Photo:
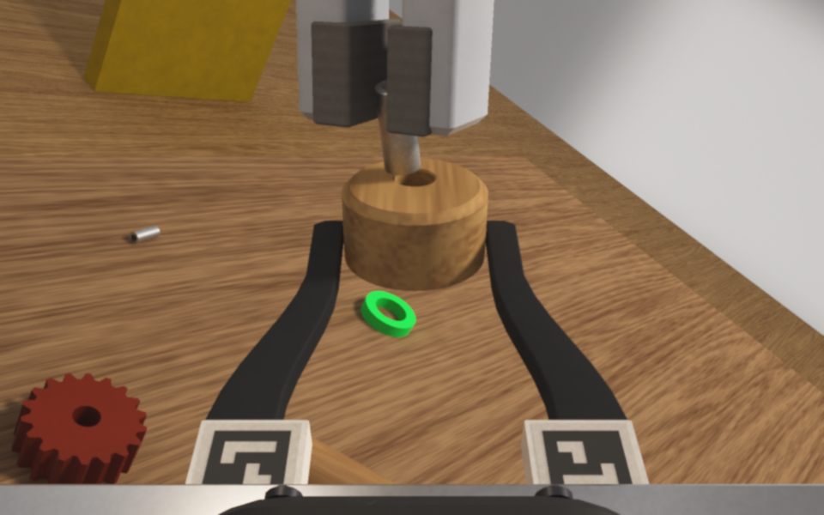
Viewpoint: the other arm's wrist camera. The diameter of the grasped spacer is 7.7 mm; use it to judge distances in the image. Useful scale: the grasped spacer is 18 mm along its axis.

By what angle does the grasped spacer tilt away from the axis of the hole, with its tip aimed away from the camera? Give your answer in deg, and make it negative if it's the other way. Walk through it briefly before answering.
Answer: Tip at (402, 166)
10 mm back along its center line: (397, 123)
If it were straight, that would be at (402, 121)
The difference has a component of 1.6 px towards the camera
At about 1.72 px/mm, that's 1.6 / 1.72 = 0.9 mm
Its tail end leans asin(0.9 / 10) = 5° that way, so its tip points away from the camera
Answer: 5
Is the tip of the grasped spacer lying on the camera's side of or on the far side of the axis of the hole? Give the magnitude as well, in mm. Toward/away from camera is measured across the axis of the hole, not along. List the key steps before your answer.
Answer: Tip at (402, 166), hole at (414, 177)
Gap along the axis ≈ 1.7 mm
Pushed straight in, it lands at (402, 173)
Its miss has a component of 3.7 px away from the camera
Scale that way ≈ 1.95 px/mm
Offset = 3.7 / 1.95 = 1.9 mm
Answer: Far side, 1.9 mm
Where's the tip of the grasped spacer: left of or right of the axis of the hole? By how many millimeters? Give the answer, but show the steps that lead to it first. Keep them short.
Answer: Tip at (402, 166), hole at (414, 177)
Gap along the axis ≈ 1.7 mm
Pushed straight in, it lands at (402, 173)
Its miss has a component of 12.1 px left
Scale that way ≈ 4.72 px/mm
Offset = 12.1 / 4.72 = 2.6 mm
Answer: Left, 2.6 mm
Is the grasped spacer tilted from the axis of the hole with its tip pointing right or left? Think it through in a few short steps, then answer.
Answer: Tip at (402, 166)
10 mm back along its center line: (397, 123)
If it were straight, that would be at (402, 121)
The difference has a component of 4.8 px left
At about 4.88 px/mm, that's 4.8 / 4.88 = 1.0 mm
Its tail end leans asin(1.0 / 10) = 6° that way, so its tip points right
Answer: Right
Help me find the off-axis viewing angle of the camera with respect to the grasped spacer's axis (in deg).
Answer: 61°
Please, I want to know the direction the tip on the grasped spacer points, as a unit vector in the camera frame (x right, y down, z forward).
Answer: [0.10, 0.81, 0.58]
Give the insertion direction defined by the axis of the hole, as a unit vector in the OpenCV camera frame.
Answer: [0.00, 0.87, 0.50]
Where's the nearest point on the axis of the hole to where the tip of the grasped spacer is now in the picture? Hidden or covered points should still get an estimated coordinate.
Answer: (414, 169)
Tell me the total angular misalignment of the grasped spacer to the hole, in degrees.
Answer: 8°
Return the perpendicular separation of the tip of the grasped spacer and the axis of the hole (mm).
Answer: 3.2 mm
